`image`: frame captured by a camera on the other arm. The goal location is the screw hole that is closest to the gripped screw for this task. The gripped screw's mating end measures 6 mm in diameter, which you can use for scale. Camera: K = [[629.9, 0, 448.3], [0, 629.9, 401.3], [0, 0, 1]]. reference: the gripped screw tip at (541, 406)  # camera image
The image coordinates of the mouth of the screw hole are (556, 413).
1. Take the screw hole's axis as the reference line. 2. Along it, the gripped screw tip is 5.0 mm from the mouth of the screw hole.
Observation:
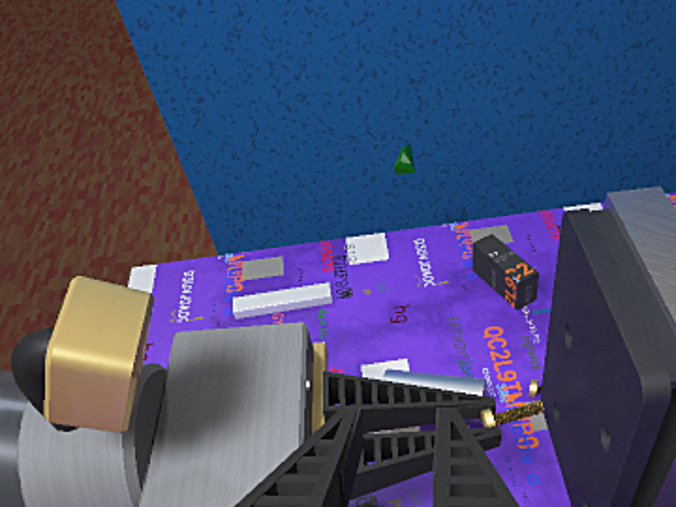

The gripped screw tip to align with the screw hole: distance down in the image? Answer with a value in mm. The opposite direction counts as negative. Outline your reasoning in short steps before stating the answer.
Tip at (541, 406), screw hole at (556, 413)
Gap along the axis ≈ 5.0 mm
Pushed straight in, it lands at (553, 404)
Its miss has a component of 8.5 px up in the image
Scale that way ≈ 2.33 px/mm
Offset = 8.5 / 2.33 = 3.6 mm
Answer: 3.6
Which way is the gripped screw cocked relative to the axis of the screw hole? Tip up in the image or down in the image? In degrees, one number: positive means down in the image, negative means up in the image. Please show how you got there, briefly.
Tip at (541, 406)
20 mm back along its center line: (497, 419)
If it were straight, that would be at (496, 412)
The difference has a component of 6.7 px down in the image
At about 2.33 px/mm, that's 6.7 / 2.33 = 2.9 mm
Its tail end leans asin(2.9 / 20) = 8° that way, so its tip points up in the image
Answer: -8
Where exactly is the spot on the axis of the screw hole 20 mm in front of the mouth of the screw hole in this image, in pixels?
(510, 419)
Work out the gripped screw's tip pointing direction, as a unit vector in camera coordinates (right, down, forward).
[0.96, -0.28, 0.04]
